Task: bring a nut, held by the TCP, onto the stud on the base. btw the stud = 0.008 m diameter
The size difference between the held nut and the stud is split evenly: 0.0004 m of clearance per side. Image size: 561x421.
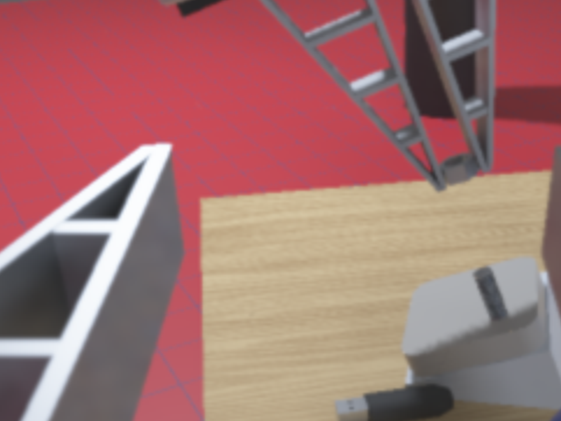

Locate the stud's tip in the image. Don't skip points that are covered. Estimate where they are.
(481, 271)
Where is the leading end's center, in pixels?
(460, 177)
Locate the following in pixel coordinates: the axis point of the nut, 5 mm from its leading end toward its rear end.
(456, 165)
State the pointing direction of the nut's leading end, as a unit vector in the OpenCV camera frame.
[0.36, 0.85, 0.38]
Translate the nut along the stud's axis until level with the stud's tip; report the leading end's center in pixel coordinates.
(494, 266)
